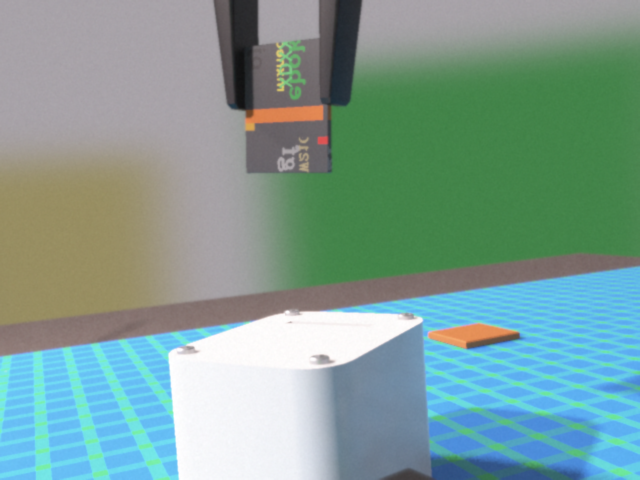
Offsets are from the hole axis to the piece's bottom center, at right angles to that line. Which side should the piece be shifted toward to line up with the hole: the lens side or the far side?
the far side

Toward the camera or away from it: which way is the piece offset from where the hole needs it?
Toward

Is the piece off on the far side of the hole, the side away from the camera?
No

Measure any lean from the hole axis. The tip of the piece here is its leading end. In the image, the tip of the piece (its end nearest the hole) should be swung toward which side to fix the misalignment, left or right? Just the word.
right

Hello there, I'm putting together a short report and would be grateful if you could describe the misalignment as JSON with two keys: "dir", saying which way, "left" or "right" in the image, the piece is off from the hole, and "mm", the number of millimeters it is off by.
{"dir": "left", "mm": 7.8}

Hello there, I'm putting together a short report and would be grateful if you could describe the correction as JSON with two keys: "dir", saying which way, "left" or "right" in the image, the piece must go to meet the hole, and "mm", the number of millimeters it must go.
{"dir": "right", "mm": 7.8}

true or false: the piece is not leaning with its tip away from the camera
false

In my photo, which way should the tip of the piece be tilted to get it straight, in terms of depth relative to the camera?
Toward the camera
